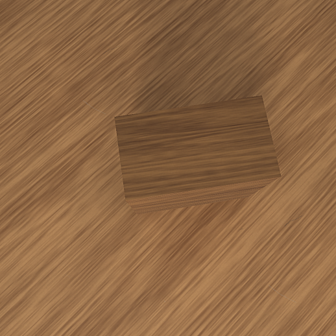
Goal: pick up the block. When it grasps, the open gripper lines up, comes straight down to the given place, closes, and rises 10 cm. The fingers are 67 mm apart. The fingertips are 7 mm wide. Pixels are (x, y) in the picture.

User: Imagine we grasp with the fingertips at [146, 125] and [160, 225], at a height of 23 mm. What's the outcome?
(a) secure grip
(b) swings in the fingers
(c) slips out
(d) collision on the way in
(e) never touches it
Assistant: a
